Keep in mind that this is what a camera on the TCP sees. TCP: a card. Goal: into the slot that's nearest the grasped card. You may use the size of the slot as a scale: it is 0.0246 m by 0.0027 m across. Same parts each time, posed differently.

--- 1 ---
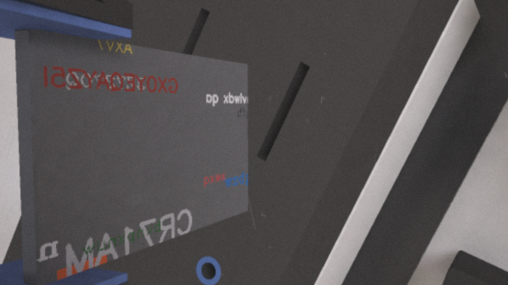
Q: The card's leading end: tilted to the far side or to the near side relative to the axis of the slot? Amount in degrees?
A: far side, 0.2°
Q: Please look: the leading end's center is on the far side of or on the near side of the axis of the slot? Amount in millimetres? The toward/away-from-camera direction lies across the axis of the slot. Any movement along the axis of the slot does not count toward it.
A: near side, 9.0 mm

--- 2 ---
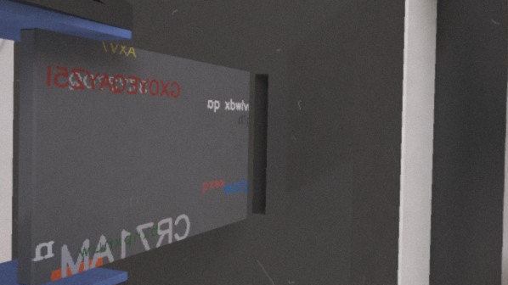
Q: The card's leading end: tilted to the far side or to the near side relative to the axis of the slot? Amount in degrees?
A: 0.0°
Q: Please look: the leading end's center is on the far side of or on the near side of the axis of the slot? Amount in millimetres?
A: 0.0 mm

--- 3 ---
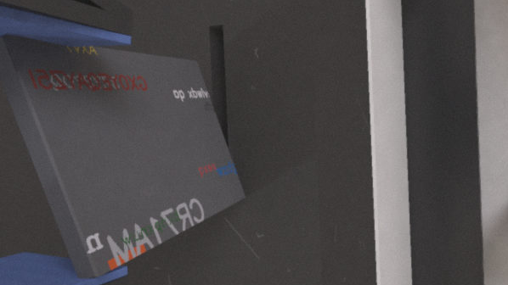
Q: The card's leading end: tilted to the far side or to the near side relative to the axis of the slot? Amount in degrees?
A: far side, 9.2°
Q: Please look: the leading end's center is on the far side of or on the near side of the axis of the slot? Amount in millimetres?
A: near side, 0.7 mm

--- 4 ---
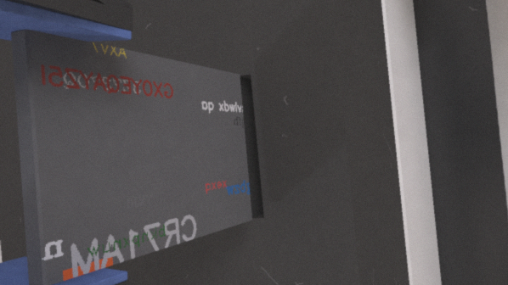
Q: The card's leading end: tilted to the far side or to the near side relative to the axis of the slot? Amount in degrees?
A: 0.0°
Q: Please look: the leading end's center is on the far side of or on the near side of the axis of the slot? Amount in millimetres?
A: 0.0 mm

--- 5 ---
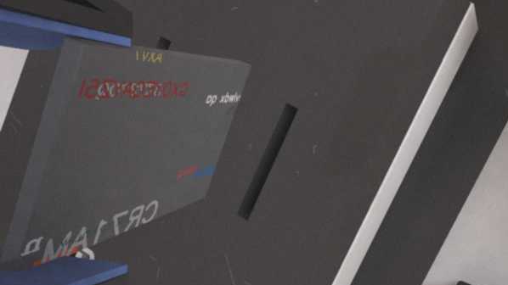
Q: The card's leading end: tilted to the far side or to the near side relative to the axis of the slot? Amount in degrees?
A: far side, 4.4°
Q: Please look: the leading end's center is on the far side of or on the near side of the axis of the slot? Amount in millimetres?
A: far side, 0.5 mm
